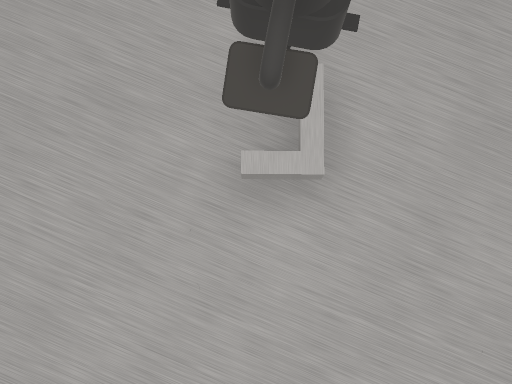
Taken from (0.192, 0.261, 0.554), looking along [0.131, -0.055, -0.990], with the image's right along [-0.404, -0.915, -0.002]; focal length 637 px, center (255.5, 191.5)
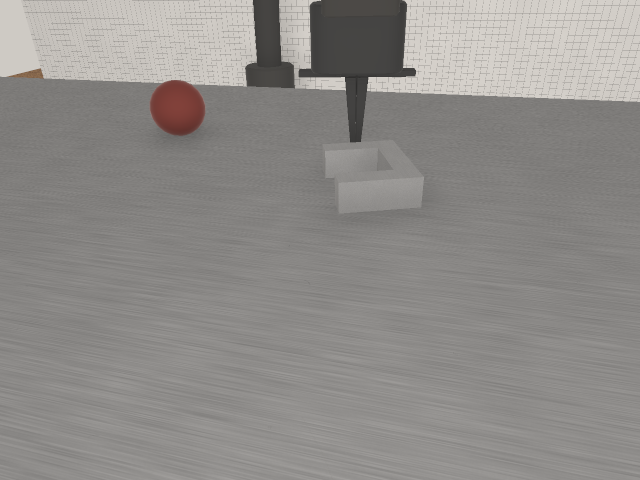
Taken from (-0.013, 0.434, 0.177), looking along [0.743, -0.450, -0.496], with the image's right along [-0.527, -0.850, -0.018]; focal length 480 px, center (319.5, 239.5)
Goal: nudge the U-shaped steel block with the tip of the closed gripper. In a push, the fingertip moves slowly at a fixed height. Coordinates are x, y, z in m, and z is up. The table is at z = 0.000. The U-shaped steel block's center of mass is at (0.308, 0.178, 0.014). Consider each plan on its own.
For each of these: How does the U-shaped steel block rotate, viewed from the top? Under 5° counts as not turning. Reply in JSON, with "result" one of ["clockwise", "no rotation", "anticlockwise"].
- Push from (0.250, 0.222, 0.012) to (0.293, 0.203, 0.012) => {"result": "clockwise"}
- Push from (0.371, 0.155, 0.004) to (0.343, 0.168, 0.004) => {"result": "no rotation"}
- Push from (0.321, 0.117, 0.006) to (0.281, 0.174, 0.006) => {"result": "clockwise"}
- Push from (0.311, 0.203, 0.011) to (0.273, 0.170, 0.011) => {"result": "anticlockwise"}
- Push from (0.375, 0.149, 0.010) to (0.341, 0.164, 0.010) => {"result": "no rotation"}
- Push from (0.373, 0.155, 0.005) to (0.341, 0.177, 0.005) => {"result": "anticlockwise"}
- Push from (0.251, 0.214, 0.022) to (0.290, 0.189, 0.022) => {"result": "no rotation"}
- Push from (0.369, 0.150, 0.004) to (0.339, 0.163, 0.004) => {"result": "no rotation"}
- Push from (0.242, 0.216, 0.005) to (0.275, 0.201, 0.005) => {"result": "no rotation"}
